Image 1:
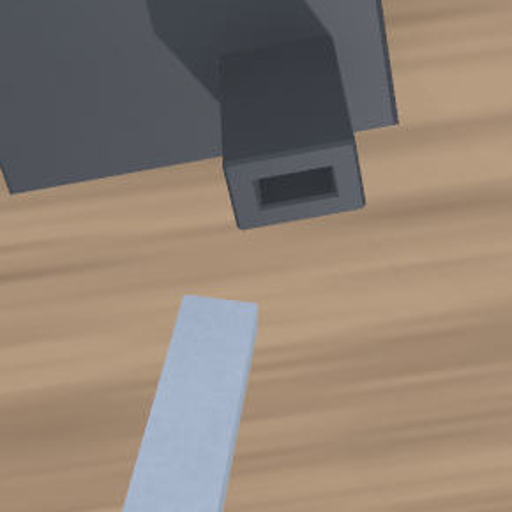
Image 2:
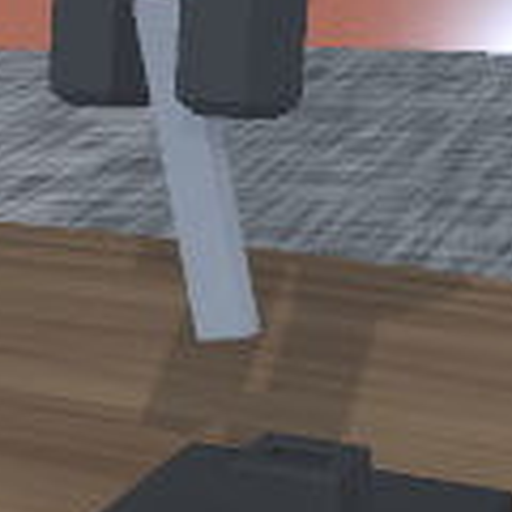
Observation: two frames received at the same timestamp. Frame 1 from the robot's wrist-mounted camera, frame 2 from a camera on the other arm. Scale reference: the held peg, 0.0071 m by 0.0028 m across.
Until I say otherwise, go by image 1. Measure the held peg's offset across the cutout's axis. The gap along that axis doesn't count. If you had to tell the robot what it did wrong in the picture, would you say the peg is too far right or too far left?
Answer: I'd say it's too far left.

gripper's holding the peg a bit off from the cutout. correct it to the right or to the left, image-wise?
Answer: to the right

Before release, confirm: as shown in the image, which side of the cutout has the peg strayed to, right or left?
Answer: Left

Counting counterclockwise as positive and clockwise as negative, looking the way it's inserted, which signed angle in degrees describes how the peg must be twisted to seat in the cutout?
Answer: 10°

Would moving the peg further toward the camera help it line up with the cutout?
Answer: Yes

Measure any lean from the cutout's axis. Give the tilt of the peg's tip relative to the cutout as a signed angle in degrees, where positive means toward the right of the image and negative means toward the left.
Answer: +12°

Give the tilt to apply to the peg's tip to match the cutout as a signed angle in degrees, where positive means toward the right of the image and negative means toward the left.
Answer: -12°

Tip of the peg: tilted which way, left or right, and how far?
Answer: 12° to the right

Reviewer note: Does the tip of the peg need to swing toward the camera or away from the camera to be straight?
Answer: The tip needs to swing 5° toward the camera.

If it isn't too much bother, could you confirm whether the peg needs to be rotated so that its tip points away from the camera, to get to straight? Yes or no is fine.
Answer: No
